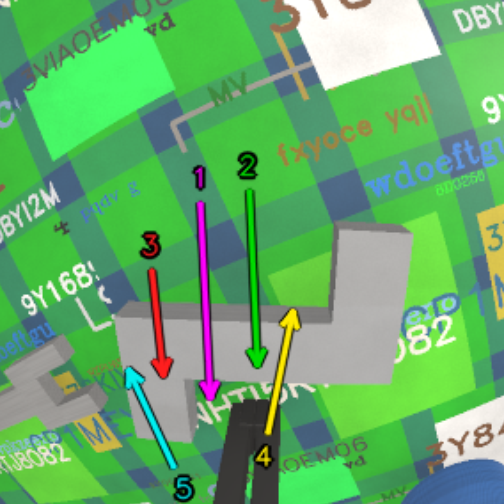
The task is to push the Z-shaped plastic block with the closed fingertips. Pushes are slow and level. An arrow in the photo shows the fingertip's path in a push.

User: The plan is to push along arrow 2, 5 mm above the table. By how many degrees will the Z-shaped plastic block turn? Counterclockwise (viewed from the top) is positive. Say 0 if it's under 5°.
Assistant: 0
